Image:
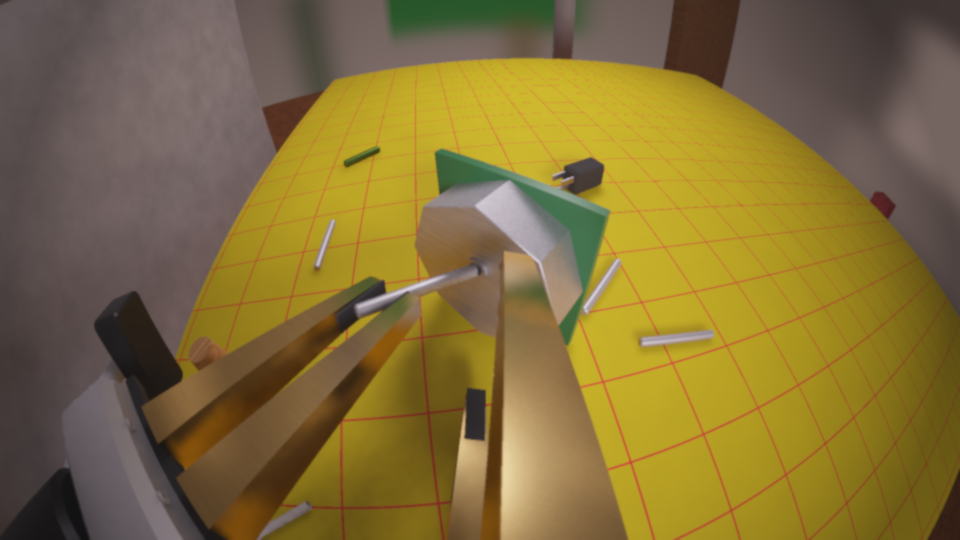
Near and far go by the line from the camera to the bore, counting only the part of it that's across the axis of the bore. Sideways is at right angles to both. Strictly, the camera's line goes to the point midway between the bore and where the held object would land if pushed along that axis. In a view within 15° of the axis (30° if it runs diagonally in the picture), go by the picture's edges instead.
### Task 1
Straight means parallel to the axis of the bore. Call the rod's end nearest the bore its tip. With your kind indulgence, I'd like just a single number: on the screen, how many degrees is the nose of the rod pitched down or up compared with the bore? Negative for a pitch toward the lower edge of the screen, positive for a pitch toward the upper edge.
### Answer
-20°
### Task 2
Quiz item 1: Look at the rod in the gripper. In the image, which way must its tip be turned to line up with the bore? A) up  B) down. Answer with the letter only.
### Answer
A
